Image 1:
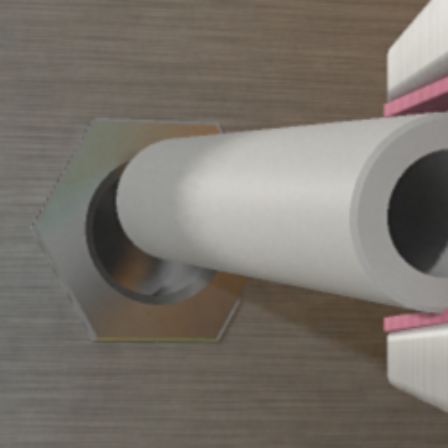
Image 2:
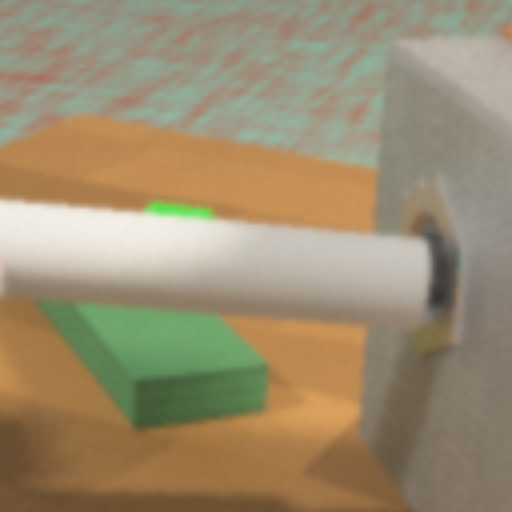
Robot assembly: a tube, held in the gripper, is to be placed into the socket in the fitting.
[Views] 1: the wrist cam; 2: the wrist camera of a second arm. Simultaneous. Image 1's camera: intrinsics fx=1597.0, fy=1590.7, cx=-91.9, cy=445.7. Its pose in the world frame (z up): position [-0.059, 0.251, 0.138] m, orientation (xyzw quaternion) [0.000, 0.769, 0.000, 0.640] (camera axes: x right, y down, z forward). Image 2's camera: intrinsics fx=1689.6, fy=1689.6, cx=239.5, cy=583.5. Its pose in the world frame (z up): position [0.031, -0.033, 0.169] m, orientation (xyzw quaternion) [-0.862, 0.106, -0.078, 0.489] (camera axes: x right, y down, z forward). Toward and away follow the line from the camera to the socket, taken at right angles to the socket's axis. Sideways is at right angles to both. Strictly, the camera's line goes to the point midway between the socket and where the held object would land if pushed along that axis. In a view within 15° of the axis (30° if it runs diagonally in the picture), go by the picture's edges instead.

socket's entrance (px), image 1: x=157, y=230
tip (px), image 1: x=176, y=199
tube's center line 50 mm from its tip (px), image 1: x=307, y=206
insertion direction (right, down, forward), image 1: [-0.18, 0.00, 0.98]
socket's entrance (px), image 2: x=426, y=268
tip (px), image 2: x=417, y=285
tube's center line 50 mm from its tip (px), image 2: x=121, y=259
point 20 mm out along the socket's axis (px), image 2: x=314, y=275
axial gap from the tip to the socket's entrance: 2.7 mm
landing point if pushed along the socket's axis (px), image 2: x=433, y=284
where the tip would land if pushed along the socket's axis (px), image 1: x=168, y=202
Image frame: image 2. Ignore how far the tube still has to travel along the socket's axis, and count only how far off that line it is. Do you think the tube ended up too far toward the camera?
Yes
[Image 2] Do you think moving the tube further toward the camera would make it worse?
Yes
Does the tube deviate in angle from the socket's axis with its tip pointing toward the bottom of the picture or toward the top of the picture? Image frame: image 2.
down
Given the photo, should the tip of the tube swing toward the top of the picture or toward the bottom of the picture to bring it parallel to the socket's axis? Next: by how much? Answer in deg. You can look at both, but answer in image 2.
up, 8°
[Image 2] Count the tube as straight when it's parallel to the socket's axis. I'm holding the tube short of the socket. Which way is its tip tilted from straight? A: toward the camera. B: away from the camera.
A
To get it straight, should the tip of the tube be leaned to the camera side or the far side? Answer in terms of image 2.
Lean it 7° to the far side.
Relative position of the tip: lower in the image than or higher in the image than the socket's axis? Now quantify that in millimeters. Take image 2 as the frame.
lower, 2.7 mm
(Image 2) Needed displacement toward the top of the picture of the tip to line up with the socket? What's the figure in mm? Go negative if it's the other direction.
2.7
